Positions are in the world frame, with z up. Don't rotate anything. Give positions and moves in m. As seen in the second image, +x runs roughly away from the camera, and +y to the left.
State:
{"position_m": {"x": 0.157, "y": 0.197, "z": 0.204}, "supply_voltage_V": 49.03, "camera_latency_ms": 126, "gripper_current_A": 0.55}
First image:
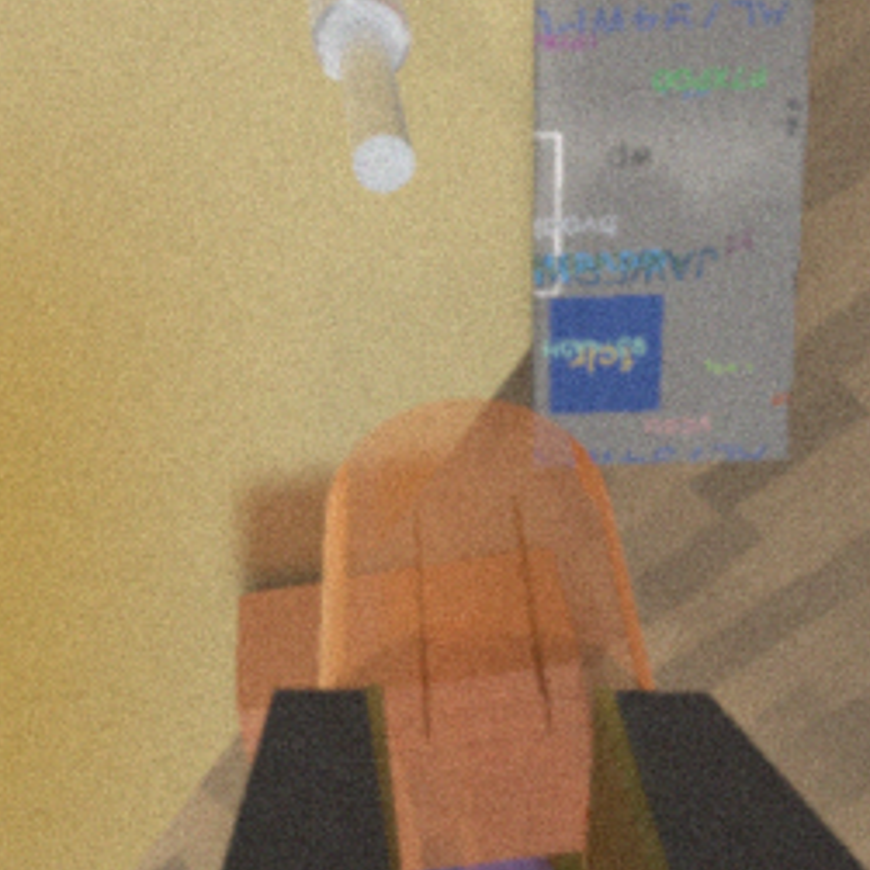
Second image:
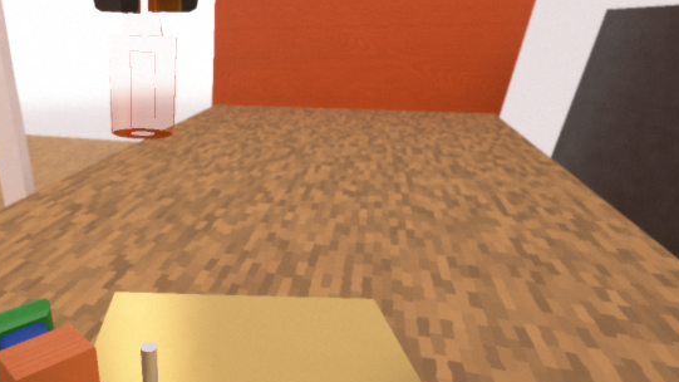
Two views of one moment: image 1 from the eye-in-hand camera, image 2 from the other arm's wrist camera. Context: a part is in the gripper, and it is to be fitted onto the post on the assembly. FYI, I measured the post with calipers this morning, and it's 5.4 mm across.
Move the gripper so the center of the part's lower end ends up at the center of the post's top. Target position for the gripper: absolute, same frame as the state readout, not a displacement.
{"x": 0.161, "y": 0.199, "z": 0.137}
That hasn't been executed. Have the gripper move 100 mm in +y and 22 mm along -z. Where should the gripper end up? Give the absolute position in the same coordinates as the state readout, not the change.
{"x": 0.157, "y": 0.297, "z": 0.182}
